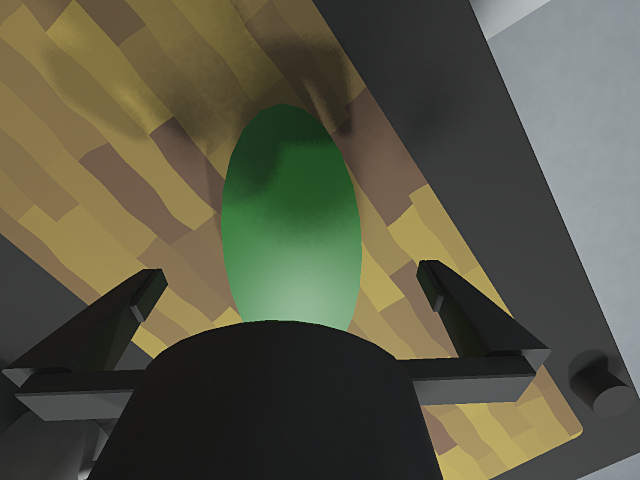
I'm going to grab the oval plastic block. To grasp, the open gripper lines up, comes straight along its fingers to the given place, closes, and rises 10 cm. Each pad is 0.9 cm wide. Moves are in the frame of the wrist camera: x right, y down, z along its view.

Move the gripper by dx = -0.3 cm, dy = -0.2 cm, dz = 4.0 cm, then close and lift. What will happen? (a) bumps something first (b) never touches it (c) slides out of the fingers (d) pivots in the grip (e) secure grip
e
